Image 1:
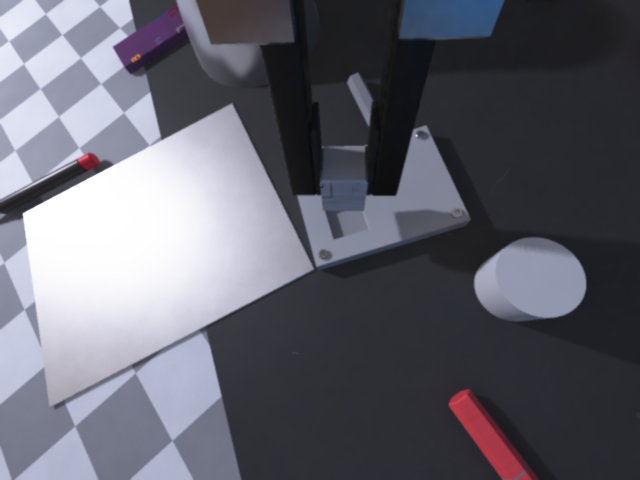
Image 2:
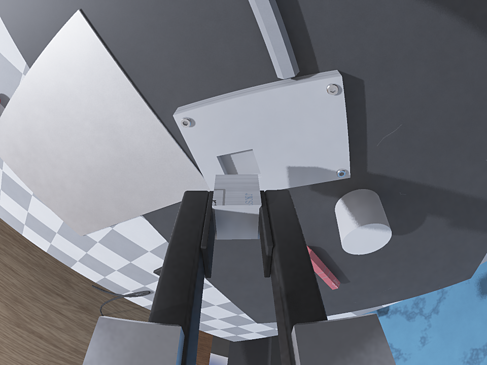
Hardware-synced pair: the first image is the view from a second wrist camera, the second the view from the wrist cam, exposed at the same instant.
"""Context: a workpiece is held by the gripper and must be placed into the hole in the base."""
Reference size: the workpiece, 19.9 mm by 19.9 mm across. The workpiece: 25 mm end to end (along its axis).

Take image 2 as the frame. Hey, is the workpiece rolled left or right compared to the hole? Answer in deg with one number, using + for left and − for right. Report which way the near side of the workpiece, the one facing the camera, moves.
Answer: -16.9
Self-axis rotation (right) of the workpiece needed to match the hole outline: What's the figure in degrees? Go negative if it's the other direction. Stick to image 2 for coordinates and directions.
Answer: -16.9
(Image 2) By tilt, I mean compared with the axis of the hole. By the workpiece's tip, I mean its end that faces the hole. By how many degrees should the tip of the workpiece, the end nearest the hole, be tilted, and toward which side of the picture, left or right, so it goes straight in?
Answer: 4.8° to the right
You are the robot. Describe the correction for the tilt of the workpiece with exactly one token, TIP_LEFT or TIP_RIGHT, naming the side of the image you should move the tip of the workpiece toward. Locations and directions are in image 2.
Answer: TIP_RIGHT
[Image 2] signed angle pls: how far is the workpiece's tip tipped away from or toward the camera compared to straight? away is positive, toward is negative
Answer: +8.1°
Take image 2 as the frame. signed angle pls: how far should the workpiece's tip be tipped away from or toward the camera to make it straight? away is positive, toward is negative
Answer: -8.1°
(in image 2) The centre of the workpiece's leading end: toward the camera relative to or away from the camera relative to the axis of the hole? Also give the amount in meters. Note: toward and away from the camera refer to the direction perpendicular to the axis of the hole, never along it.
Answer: Toward, 0.0036 m
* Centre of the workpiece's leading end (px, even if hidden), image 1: (343, 194)
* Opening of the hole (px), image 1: (346, 217)
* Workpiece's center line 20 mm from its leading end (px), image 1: (343, 169)
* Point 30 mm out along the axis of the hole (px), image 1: (340, 194)
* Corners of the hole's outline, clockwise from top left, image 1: (323, 207), (358, 196), (369, 228), (333, 239)
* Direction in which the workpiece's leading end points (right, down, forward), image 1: [0.06, 0.42, 0.91]
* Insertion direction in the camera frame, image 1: [0.16, 0.30, 0.94]
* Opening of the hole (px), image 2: (239, 167)
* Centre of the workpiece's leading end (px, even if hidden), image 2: (237, 190)
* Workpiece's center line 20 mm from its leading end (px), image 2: (237, 217)
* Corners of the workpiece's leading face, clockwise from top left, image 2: (218, 175), (255, 174), (254, 204), (219, 204)
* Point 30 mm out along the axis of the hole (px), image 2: (234, 205)
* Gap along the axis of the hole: 0.0227 m
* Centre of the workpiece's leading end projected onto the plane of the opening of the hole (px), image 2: (240, 162)
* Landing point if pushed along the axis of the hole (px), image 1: (347, 211)
